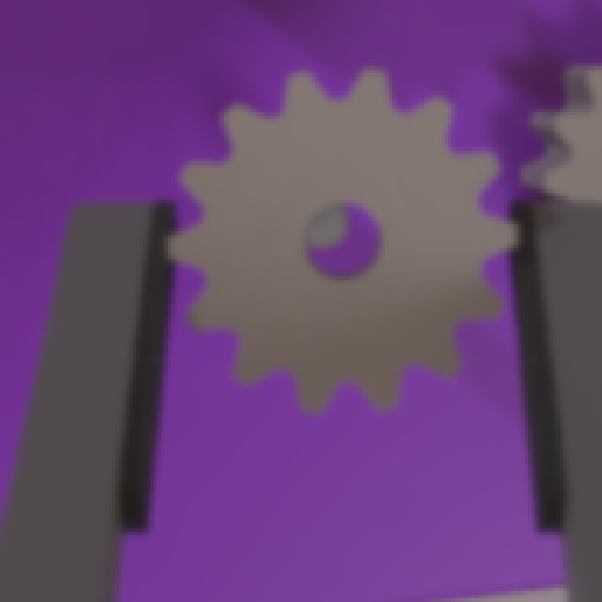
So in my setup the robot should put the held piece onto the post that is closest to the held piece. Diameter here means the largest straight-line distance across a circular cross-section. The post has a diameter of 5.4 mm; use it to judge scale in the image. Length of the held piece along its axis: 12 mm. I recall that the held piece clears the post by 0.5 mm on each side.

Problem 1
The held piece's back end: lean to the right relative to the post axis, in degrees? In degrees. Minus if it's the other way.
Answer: -7
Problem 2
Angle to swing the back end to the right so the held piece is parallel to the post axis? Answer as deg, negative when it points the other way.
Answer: 7
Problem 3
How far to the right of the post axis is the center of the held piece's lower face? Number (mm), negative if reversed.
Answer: -0.6
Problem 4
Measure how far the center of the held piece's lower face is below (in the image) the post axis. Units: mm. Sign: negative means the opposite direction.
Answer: -0.1
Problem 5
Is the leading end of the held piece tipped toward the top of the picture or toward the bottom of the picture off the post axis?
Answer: down
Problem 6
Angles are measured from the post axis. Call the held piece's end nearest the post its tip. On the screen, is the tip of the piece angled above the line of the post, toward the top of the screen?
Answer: No
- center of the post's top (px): [321, 221]
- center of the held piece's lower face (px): [342, 237]
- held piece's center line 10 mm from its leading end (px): [342, 240]
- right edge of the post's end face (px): [342, 221]
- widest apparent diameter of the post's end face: 42 px
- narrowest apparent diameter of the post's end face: 41 px
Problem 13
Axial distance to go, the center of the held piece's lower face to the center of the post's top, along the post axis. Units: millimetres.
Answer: Unclear when looking along the axis: roughly 10 to 32 mm. A side view would settle it.
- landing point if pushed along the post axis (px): [315, 220]
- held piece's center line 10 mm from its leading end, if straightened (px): [358, 247]
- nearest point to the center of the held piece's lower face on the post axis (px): [349, 238]
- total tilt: 8°
